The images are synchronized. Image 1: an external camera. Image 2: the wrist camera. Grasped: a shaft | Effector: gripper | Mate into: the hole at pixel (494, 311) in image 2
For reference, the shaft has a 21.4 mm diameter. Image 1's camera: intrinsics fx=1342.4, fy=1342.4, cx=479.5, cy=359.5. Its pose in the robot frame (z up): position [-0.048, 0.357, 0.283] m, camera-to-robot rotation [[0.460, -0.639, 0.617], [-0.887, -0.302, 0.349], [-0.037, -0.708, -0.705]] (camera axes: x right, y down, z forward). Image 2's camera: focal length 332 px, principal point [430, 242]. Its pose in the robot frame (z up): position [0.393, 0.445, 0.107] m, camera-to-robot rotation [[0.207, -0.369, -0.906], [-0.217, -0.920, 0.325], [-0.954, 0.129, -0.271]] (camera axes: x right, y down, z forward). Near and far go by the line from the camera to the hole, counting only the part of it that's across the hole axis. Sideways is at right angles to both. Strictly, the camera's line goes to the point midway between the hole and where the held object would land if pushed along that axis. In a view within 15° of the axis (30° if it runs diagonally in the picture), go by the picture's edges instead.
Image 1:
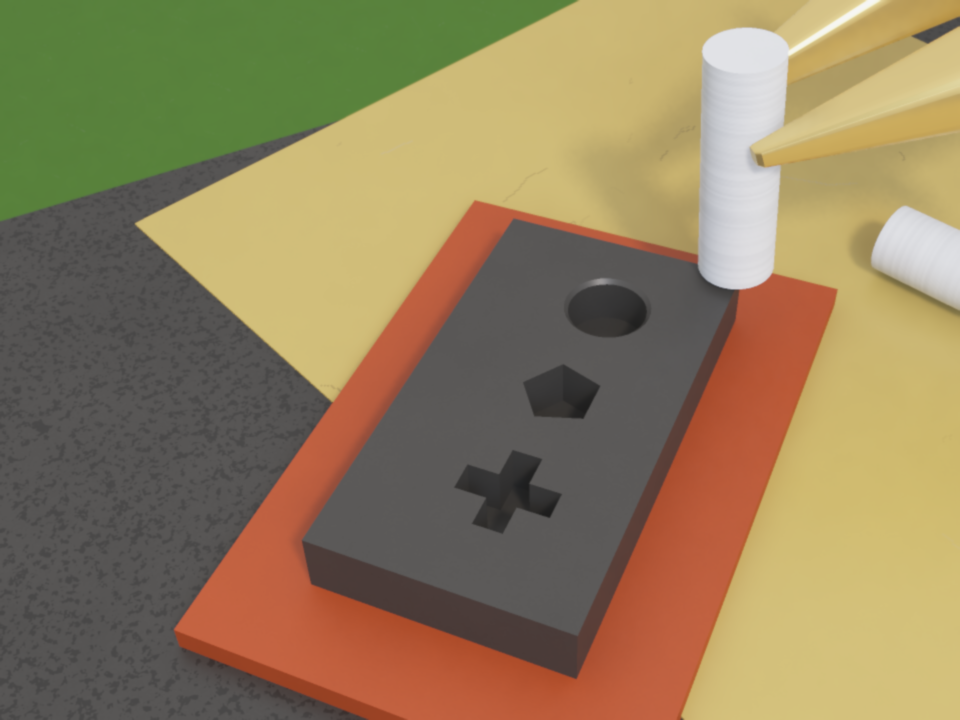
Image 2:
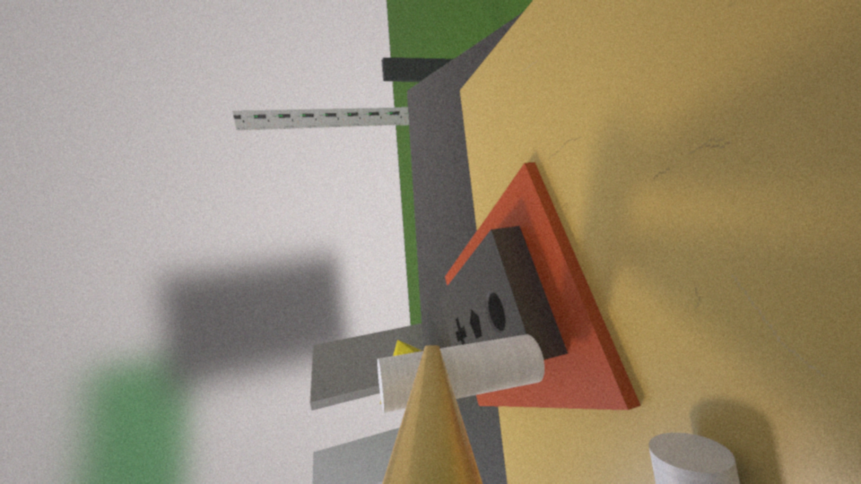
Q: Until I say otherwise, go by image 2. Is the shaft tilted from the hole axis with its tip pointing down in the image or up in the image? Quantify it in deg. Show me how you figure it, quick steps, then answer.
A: Tip at [531, 358]
50 mm back along its center line: [428, 376]
If it were straight, that would be at [429, 384]
The difference has a component of 7.4 px up in the image
At about 2.49 px/mm, that's 7.4 / 2.49 = 3.0 mm
Its tail end leans asin(3.0 / 50) = 3° that way, so its tip points down in the image
=> 3 deg down
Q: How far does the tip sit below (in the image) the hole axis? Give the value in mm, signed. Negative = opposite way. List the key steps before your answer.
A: Tip at [531, 358], hole at [494, 311]
Gap along the axis ≈ 2.2 mm
Pushed straight in, it lands at [535, 356]
Its miss has a component of 52.5 px down in the image
Scale that way ≈ 2.0 px/mm
Offset = 52.5 / 2.0 = 26.2 mm
=> 26.2
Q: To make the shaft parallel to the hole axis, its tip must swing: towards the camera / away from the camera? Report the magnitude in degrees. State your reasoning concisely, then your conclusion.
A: If it were straight, the shaft would be seen about 62° from end-on
It's seen about 63° from end-on
Its tail end leans 63 - 62 = 1° away from the camera, so its tip points towards the camera
=> 1 deg away
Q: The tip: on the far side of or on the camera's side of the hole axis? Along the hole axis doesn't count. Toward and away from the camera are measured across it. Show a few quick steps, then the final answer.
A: Image 2: tip at [531, 358], hole at [494, 311]
Image 1: tip at [735, 264], hole at [607, 307]
Let g be the gap along the axis, d the offset away from image 2's camera, and s the offset downward in image 2
s ≈ 26.3 mm
In image 2 it looks -11.4 mm out along the axis: 0.91 g + 0.41 d - 0.03 s = -11.4
In image 1 it looks 13.7 mm out along the axis: 0.74 g - 0.62 d - 0.27 s = 13.7
Solving: g = 2.2 mm, d = -30.9 mm
=> camera's side
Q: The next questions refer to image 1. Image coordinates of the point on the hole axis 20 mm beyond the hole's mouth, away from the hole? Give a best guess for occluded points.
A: [609, 253]
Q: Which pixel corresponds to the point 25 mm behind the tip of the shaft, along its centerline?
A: [738, 195]
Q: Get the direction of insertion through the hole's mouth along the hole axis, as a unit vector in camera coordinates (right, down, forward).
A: [0.04, 0.71, 0.71]
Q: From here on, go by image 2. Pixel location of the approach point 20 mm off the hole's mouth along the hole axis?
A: [462, 318]
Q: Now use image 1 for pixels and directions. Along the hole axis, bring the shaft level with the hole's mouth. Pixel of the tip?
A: [735, 270]
